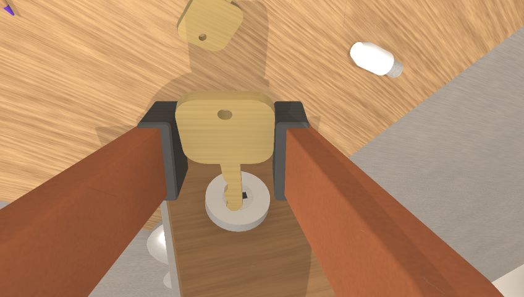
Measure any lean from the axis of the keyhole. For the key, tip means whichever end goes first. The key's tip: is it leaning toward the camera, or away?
away
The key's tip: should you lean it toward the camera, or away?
toward
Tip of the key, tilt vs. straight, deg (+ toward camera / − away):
-2°
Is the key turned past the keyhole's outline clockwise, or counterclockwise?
clockwise
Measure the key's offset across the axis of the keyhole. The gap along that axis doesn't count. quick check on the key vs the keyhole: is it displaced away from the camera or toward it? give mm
toward the camera, 9.9 mm
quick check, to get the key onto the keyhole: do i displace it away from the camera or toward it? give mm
away from the camera, 9.9 mm
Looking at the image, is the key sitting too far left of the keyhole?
Yes
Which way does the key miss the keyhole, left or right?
left
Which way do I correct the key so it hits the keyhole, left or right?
right
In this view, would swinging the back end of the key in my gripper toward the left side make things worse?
Yes
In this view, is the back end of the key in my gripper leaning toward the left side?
Yes
